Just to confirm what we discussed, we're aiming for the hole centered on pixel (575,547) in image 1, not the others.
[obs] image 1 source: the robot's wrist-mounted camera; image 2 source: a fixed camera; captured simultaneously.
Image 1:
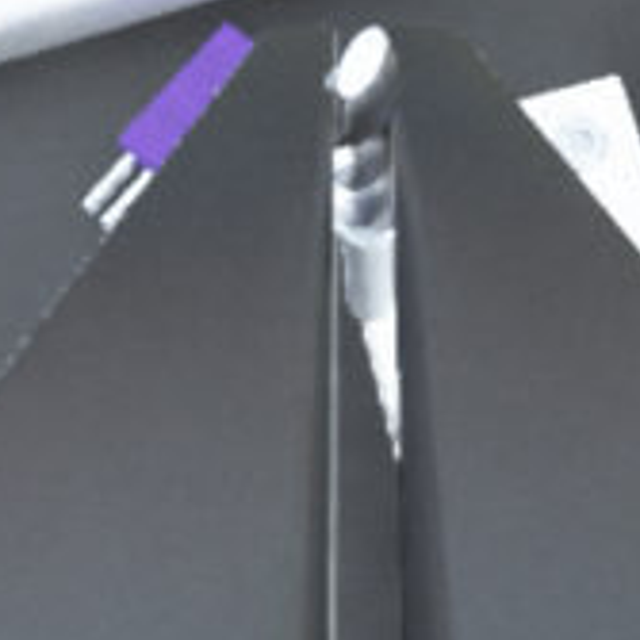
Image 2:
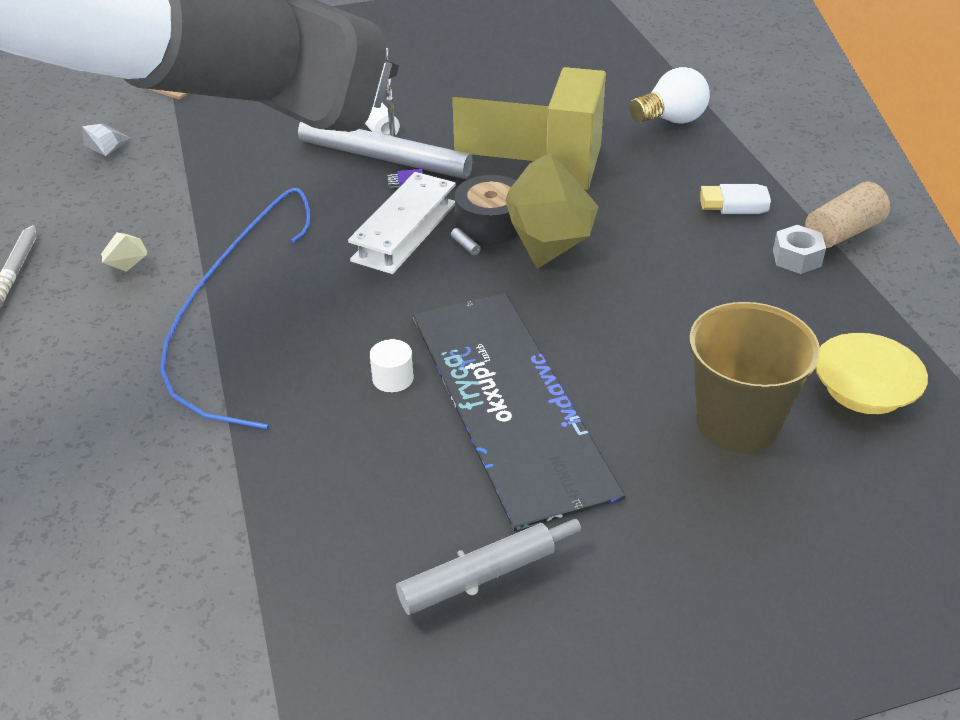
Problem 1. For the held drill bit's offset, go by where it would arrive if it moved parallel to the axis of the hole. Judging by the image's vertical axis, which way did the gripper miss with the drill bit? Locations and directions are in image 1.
Up

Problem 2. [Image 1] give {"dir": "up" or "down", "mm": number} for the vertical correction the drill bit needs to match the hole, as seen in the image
{"dir": "down", "mm": 13.8}

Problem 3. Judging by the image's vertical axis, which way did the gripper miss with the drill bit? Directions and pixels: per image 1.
Up

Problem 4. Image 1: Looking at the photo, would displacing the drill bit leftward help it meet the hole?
No
